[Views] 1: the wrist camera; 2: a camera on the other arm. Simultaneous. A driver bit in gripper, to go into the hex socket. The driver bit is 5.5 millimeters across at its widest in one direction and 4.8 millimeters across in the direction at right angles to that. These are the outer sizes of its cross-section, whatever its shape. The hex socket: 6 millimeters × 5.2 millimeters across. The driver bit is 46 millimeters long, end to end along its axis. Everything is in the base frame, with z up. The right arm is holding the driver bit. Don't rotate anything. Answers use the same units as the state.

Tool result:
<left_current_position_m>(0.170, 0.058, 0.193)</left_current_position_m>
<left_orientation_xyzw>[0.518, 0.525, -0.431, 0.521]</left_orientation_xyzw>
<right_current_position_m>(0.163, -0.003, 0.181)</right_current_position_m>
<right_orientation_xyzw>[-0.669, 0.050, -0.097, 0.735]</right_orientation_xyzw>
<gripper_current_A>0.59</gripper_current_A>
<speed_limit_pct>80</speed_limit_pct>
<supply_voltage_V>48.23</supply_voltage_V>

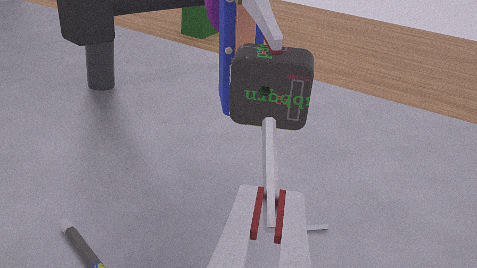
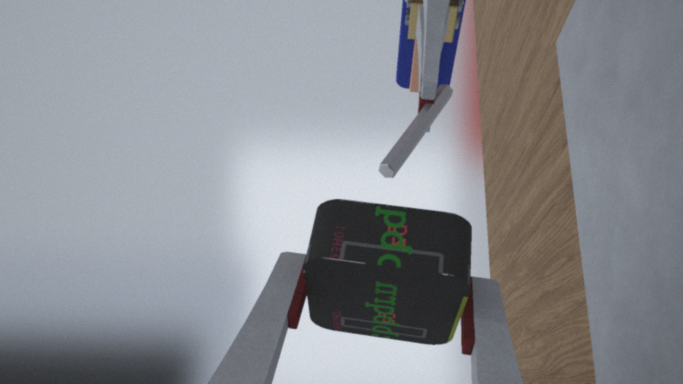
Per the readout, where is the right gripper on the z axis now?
0.181
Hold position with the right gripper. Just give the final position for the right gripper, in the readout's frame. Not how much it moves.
(0.163, -0.003, 0.181)
